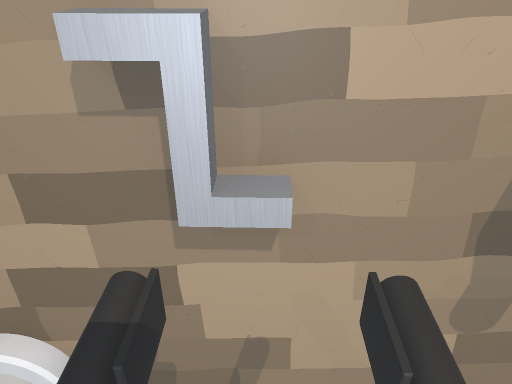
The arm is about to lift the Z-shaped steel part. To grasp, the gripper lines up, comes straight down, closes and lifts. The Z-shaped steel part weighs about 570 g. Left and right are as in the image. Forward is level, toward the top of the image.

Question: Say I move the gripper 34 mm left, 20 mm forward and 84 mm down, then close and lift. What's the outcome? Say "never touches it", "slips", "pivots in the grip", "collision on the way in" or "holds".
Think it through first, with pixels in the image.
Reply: Open fingertips: (126, 128) and (254, 130)
Their height above the table: 16 mm
Way in: clear.
The fingers overlap it by 8 mm from their tips.
Width at the pads: 17 mm
Once gripped, the pads press on it head-on.
Weight: about 570 g
Center of mass: (192, 125), 0 mm horizontally from the middle of where it's gripped
The pads can hold that.
Answer: holds
